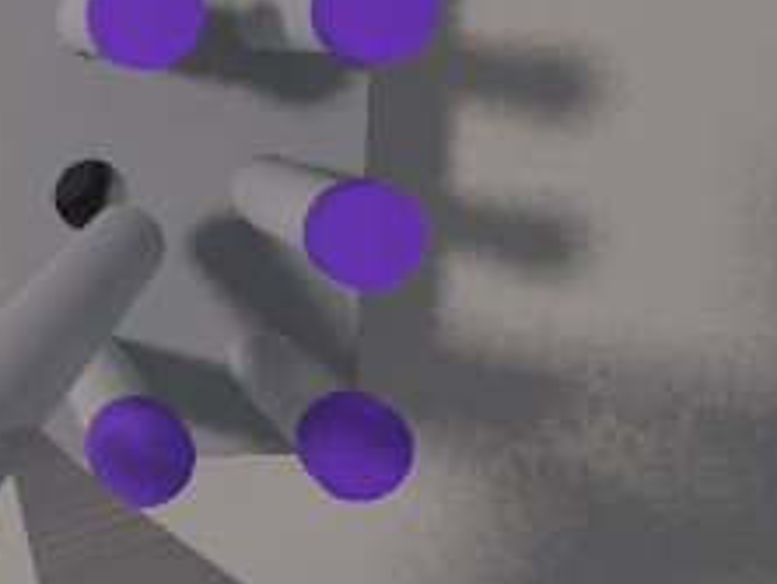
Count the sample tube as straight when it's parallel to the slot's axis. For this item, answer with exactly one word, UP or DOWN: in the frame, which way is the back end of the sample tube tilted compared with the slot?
DOWN

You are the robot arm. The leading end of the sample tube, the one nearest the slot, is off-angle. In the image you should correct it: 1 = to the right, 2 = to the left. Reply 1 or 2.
2

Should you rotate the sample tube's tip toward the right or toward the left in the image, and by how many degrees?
Toward the left, 24°

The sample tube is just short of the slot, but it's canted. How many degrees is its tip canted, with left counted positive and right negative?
-24°

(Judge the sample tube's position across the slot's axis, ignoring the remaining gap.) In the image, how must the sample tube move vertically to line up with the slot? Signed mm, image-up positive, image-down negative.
+3.4 mm

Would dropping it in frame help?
No

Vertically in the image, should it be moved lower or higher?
Higher
